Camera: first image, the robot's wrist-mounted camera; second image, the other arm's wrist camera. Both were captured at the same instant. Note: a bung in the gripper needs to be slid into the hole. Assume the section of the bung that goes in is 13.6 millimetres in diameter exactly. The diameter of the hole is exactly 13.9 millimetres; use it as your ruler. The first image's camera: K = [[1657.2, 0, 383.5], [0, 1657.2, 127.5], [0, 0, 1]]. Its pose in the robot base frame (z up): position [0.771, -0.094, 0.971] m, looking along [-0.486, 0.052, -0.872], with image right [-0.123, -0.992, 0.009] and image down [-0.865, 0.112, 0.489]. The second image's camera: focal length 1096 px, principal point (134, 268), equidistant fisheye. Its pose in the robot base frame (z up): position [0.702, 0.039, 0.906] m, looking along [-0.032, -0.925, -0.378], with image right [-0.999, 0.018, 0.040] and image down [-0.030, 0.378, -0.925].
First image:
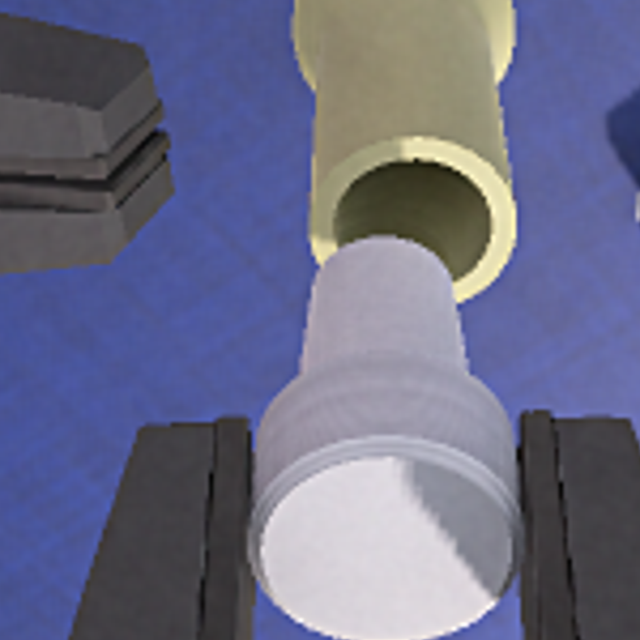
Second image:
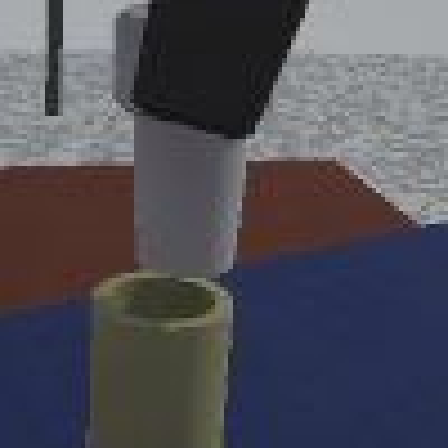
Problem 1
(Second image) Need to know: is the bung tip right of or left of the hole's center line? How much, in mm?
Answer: Right, 2.5 mm
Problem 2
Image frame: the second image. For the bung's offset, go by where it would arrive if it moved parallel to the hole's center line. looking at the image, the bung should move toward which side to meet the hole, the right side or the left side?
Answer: the left side
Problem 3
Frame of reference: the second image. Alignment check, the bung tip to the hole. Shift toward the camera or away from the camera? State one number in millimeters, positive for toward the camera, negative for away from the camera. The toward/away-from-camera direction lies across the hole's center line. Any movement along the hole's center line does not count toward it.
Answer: -2.8
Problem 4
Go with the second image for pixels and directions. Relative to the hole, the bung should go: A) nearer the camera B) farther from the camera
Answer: B
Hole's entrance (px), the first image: (412, 227)
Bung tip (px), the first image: (382, 296)
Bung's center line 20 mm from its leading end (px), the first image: (385, 453)
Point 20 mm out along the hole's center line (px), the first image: (419, 370)
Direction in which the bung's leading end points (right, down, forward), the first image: [-0.01, -0.49, 0.87]
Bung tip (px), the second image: (184, 259)
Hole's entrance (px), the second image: (162, 298)
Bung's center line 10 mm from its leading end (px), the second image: (189, 181)
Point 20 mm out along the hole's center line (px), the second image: (170, 146)
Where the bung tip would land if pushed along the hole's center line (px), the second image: (181, 308)
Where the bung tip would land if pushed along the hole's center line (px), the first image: (382, 253)
